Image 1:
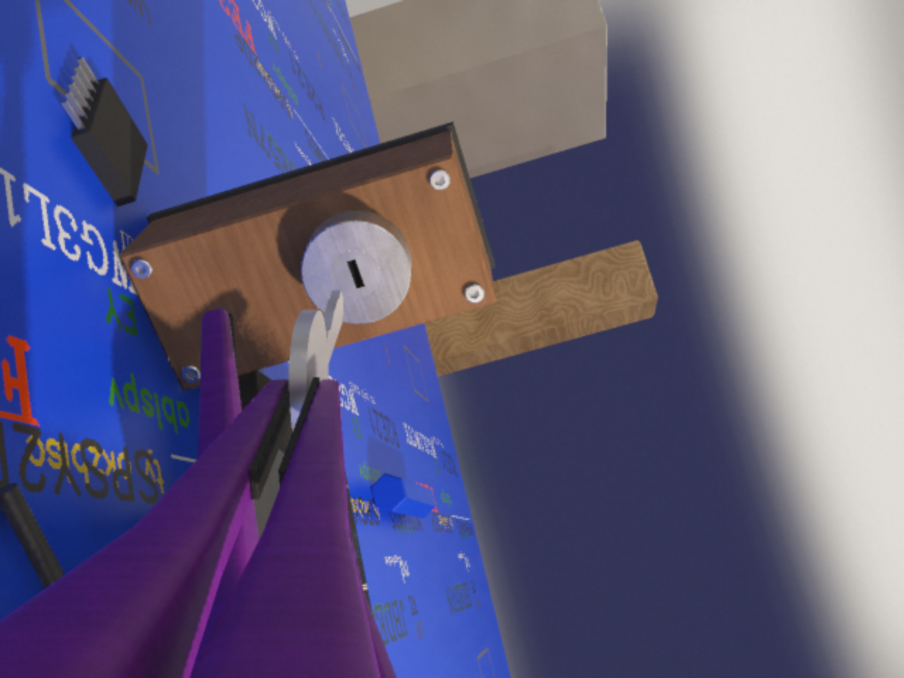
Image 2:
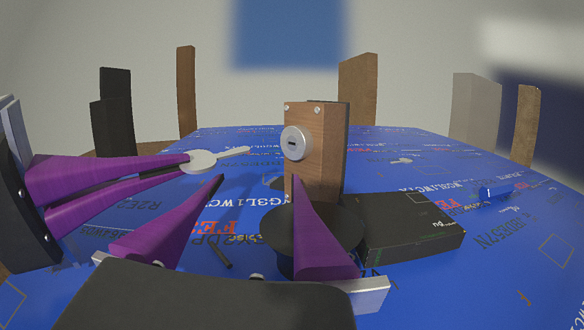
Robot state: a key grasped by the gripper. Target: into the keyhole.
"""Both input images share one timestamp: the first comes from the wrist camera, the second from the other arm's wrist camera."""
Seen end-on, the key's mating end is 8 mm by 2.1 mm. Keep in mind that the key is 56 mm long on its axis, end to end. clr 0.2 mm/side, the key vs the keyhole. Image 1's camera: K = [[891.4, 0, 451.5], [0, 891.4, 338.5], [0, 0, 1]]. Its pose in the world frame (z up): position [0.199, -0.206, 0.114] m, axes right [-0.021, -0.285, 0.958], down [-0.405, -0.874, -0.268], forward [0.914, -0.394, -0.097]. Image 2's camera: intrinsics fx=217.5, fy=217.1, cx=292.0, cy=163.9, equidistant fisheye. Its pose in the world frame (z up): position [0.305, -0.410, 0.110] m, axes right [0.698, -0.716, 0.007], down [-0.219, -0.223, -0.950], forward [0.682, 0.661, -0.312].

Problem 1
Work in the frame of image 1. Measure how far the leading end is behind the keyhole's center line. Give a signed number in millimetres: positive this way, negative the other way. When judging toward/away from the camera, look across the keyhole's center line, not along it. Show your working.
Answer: Image 1: leading end at [338, 301], keyhole at [355, 274]
Image 2: leading end at [249, 148], keyhole at [291, 143]
Let g be the gap along the axis, d the offset away from image 1's camera, and s the offset to the right in image 1
s ≈ -2.6 mm
In image 1 it looks 7.2 mm out along the axis: 0.35 g + 0.94 d + 0.01 s = 7.2
In image 2 it looks 32.7 mm out along the axis: 0.72 g - 0.45 d - 0.53 s = 32.7
Solving: g = 39.2 mm, d = -6.9 mm
Answer: -6.9
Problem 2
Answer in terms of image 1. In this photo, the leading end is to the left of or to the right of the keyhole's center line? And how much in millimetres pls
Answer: Left, 2.6 mm
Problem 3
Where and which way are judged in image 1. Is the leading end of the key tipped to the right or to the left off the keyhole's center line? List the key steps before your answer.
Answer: Leading end at [338, 301]
50 mm back along its center line: [304, 395]
If it were straight, that would be at [313, 399]
The difference has a component of 9.3 px to the left
At about 5.42 px/mm, that's 9.3 / 5.42 = 1.7 mm
Its tail end leans asin(1.7 / 50) = 2° that way, so its leading end points to the right
Answer: Right
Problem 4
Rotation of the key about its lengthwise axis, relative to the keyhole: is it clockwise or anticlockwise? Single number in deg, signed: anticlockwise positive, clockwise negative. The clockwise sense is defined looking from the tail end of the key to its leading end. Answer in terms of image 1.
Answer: -17
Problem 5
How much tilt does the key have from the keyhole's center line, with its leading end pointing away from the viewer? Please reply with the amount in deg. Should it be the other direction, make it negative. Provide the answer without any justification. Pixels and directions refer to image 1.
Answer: +1
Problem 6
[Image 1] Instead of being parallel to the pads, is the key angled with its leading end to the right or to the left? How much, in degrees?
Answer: Right, 1°
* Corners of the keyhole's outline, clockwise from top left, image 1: [346, 261], [355, 259], [365, 286], [356, 288]
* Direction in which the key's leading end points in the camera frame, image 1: [0.01, -0.39, 0.92]
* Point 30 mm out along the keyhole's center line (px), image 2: [264, 149]
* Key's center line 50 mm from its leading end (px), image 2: [188, 163]
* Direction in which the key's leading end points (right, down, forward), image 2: [0.72, -0.24, 0.66]
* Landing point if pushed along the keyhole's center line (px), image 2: [286, 140]
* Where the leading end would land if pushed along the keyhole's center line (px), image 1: [352, 249]
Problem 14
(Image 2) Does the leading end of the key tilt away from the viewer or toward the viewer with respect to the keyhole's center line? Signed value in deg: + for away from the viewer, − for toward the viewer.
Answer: -2
